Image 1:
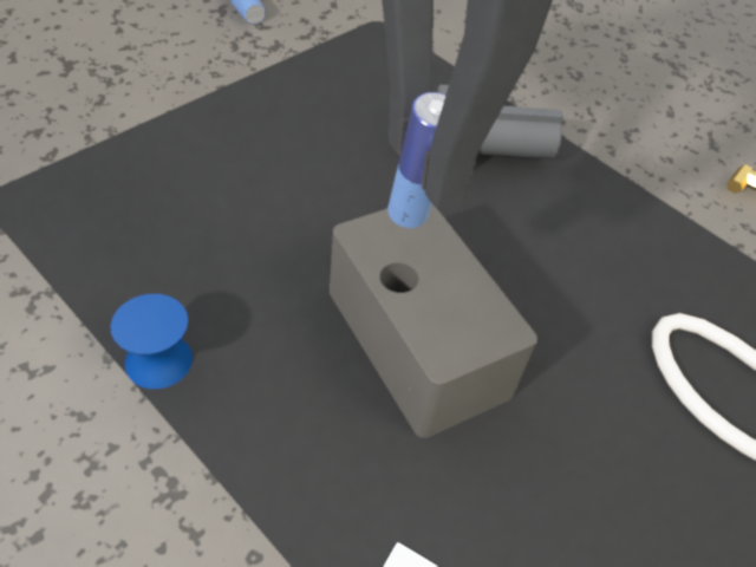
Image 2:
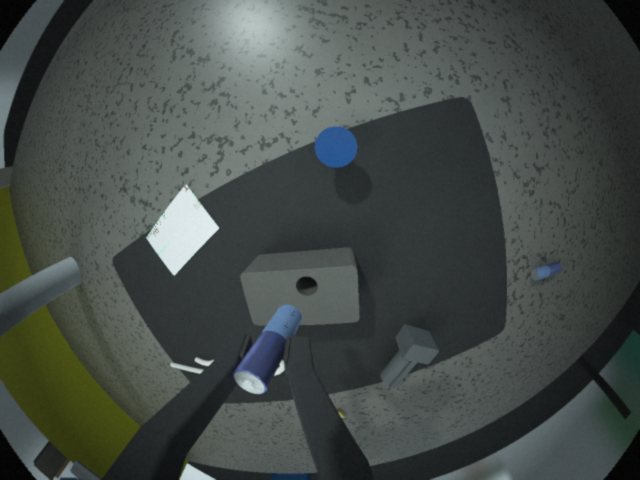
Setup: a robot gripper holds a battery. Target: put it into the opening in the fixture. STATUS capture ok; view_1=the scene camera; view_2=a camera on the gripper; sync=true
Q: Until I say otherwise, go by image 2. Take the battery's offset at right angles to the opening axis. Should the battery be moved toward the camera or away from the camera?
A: away from the camera
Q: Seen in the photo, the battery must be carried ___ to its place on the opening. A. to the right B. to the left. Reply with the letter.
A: A
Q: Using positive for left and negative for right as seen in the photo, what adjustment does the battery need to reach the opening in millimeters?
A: -5.1 mm
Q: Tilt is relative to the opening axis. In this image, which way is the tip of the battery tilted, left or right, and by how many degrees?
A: Right, 8 degrees
